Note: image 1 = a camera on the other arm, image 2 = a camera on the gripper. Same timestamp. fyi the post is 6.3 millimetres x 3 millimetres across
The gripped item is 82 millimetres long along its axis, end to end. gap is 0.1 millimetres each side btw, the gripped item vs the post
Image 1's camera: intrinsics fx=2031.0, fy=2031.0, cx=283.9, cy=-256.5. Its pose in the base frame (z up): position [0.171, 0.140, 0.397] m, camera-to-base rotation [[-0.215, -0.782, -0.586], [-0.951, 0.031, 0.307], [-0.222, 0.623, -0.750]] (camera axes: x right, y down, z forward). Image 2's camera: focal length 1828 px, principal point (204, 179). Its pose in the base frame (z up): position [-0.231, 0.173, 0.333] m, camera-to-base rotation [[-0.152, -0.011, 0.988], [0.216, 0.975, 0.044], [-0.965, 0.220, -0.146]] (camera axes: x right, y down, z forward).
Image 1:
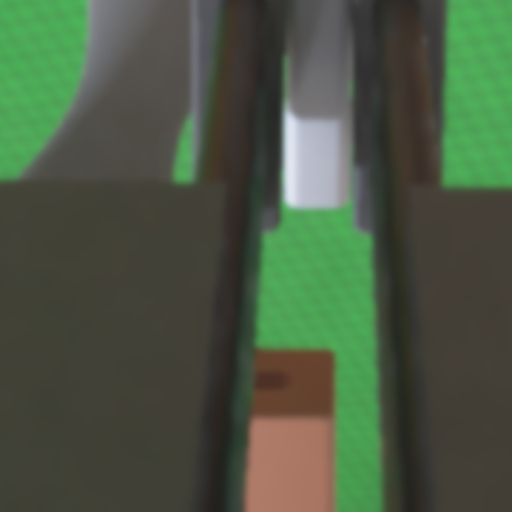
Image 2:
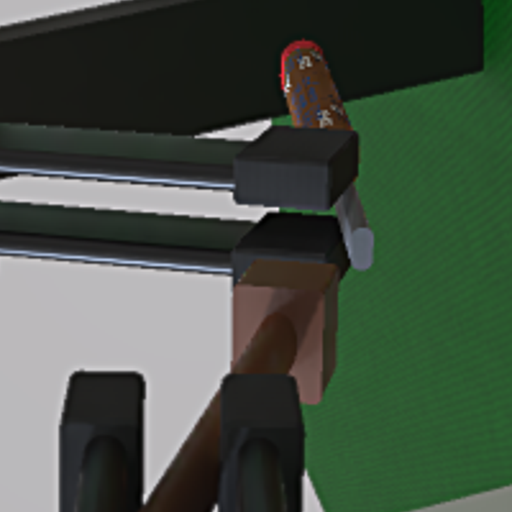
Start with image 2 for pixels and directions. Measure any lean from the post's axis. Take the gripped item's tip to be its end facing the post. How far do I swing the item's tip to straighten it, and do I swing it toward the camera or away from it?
4°, toward the camera
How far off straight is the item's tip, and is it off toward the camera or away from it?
4°, away from the camera
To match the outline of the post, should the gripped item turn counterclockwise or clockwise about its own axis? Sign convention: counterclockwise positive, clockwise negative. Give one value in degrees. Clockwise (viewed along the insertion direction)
0
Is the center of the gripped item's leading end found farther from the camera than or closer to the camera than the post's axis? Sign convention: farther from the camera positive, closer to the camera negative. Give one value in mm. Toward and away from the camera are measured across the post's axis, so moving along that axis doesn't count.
+2.6
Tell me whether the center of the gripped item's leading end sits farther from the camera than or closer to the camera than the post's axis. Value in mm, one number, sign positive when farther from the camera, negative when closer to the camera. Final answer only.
+2.6
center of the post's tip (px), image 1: (317, 197)
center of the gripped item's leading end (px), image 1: (258, 380)
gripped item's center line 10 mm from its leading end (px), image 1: (259, 469)
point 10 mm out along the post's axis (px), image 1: (316, 274)
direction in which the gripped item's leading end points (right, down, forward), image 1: [-0.01, -0.96, -0.28]
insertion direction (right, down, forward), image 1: [0.00, -0.88, -0.48]
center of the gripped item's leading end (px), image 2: (294, 315)
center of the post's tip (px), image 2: (362, 249)
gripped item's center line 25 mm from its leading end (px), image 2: (260, 371)
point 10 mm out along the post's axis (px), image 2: (368, 268)
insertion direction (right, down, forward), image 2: [0.00, -0.22, 0.97]
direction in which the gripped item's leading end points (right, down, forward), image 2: [0.21, -0.20, 0.96]
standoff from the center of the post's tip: 14.2 mm
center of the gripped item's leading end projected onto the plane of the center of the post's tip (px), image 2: (289, 285)
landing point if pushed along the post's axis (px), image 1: (257, 269)
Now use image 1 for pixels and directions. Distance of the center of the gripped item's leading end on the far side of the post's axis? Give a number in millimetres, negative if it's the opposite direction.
-10.0
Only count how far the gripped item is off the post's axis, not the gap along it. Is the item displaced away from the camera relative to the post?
No
